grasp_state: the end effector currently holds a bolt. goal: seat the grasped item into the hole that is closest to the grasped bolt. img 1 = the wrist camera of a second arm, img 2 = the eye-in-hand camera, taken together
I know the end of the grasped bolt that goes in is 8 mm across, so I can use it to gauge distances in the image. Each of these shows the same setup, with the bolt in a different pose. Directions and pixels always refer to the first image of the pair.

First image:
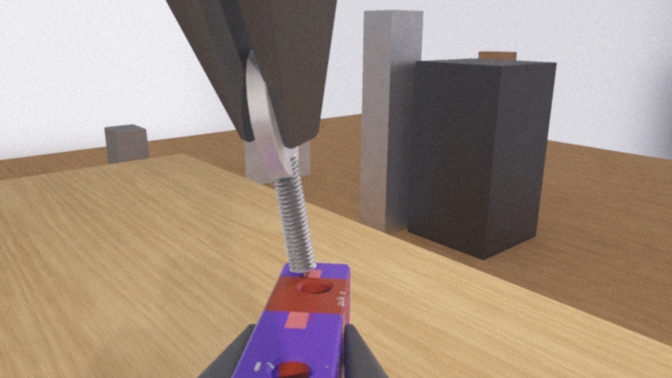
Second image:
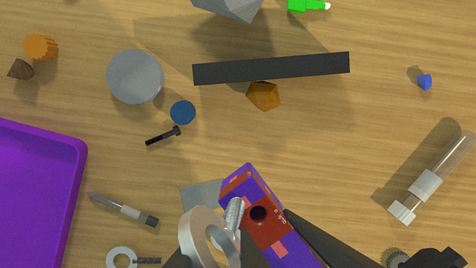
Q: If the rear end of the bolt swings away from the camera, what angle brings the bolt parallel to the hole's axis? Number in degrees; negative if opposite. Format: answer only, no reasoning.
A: -2
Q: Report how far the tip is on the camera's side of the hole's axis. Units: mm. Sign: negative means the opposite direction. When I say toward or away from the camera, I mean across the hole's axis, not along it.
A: -10.5
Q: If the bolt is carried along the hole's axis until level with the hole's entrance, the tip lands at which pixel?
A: [303, 271]
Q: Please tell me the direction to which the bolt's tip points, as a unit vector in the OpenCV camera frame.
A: [0.15, 0.96, 0.22]

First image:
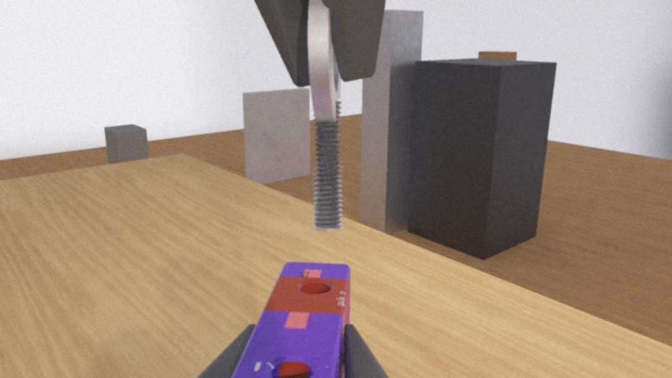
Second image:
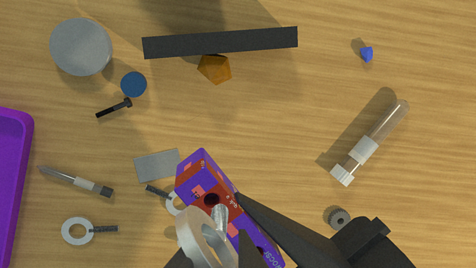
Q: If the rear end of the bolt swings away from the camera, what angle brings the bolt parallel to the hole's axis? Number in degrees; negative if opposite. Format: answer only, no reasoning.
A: -10
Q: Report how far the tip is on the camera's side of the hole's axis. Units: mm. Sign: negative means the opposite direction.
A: 1.0
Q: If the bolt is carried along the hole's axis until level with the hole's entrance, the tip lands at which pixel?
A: [327, 287]
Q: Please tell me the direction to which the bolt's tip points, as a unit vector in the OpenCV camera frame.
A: [0.01, 1.00, 0.07]

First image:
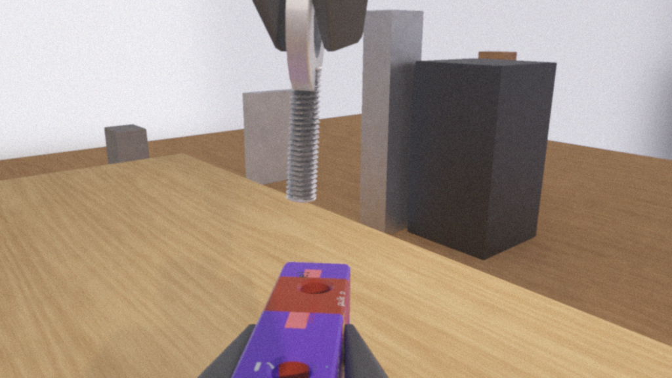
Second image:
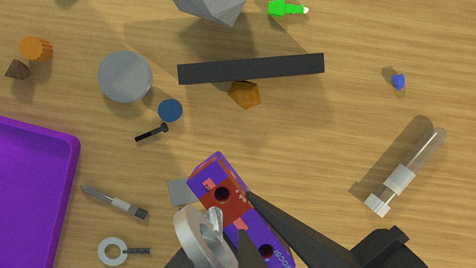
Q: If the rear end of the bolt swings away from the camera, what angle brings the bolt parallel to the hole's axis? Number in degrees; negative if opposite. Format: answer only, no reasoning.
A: 1
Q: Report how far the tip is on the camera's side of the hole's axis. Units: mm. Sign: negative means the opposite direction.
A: 0.7
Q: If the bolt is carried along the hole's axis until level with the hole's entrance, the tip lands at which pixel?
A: [302, 287]
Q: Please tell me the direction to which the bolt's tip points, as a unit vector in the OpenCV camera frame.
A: [-0.06, 0.97, 0.25]
